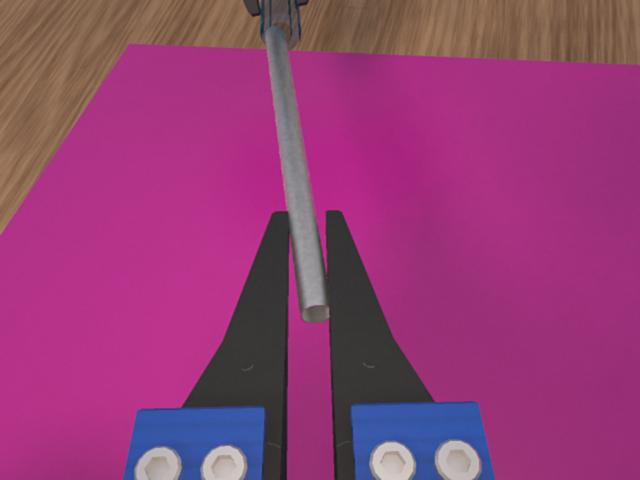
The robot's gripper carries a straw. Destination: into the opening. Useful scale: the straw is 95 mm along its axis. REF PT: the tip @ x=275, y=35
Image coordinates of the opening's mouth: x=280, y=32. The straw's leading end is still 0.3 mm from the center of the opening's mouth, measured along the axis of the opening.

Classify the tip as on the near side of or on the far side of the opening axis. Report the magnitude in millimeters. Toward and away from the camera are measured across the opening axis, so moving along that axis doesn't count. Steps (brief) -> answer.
Tip at x=275, y=35, opening at x=280, y=32
Gap along the axis ≈ 0.3 mm
Pushed straight in, it lands at x=275, y=34
Its miss has a component of 2.0 px to the far side
Scale that way ≈ 3.31 px/mm
Offset = 2.0 / 3.31 = 0.6 mm
=> Far side, 0.6 mm
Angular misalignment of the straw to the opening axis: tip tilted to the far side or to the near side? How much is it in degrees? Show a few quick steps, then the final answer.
Tip at x=275, y=35
50 mm back along its center line: x=291, y=147
If it were straight, that would be at x=276, y=149
The difference has a component of 1.4 px to the near side
At about 3.47 px/mm, that's 1.4 / 3.47 = 0.4 mm
Its tail end leans asin(0.4 / 50) = 0° that way
=> 0 deg
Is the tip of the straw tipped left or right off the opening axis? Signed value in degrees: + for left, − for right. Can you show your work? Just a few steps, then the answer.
Tip at x=275, y=35
50 mm back along its center line: x=291, y=147
If it were straight, that would be at x=276, y=149
The difference has a component of 15.1 px right
At about 4.45 px/mm, that's 15.1 / 4.45 = 3.4 mm
Its tail end leans asin(3.4 / 50) = 4° that way, so its tip points left
=> 4
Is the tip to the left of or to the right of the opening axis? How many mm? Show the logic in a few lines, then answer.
Tip at x=275, y=35, opening at x=280, y=32
Gap along the axis ≈ 0.3 mm
Pushed straight in, it lands at x=275, y=34
Its miss has a component of 5.7 px left
Scale that way ≈ 3.51 px/mm
Offset = 5.7 / 3.51 = 1.6 mm
=> Left, 1.6 mm
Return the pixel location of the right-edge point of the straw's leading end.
x=285, y=35
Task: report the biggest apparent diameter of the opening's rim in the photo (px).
22 px
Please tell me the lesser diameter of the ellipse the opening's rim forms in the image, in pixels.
21 px
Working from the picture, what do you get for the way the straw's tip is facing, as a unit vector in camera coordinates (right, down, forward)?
[-0.13, -0.76, 0.64]
